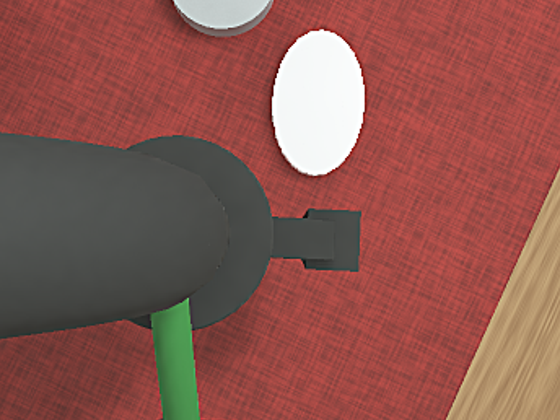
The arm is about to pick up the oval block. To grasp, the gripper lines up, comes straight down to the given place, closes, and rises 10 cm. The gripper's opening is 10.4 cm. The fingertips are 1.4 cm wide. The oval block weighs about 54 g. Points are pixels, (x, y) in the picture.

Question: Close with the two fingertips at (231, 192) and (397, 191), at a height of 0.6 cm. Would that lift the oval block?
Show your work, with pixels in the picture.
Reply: Way in: clear.
Between the pads: nothing. They close 0.3 cm to the side of it.
Answer: No
